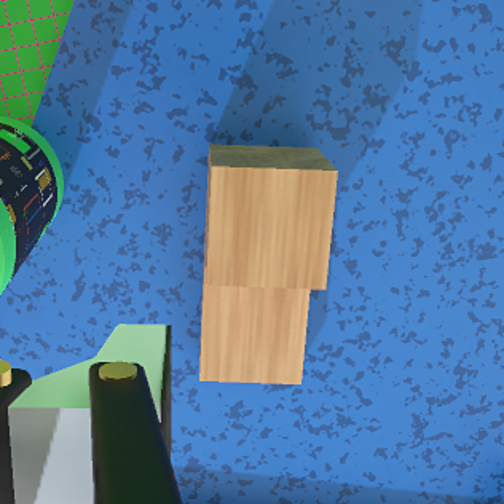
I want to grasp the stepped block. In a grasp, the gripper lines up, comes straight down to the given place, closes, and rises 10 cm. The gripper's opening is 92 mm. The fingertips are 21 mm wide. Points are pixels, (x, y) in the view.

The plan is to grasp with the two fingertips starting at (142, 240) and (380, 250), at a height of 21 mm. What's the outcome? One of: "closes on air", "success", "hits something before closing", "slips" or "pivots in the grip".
success
